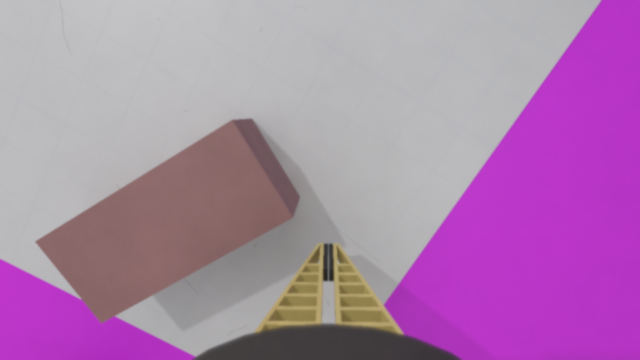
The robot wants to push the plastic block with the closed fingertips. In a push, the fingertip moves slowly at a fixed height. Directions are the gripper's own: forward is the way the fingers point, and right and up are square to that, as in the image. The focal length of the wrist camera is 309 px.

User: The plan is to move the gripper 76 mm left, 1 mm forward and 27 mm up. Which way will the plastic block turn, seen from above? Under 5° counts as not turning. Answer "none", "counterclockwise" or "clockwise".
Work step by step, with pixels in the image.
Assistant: The push goes from (328, 249) to (169, 196).
In the image, it goes mostly left.
The center of mass is at (179, 217).
The push's line passes above the center of mass.
Pushing left, above the center of mass, turns it counterclockwise.
Answer: counterclockwise

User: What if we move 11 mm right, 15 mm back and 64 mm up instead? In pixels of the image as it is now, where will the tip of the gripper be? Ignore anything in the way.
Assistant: (356, 119)
